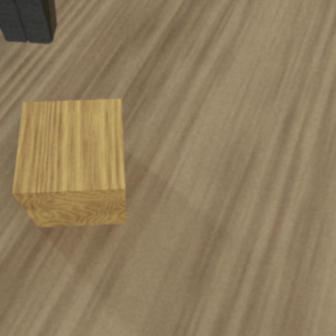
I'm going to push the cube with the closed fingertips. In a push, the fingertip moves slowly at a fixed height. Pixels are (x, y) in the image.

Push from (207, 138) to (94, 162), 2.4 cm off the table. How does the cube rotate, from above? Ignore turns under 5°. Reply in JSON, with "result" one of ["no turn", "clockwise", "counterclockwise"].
{"result": "no turn"}
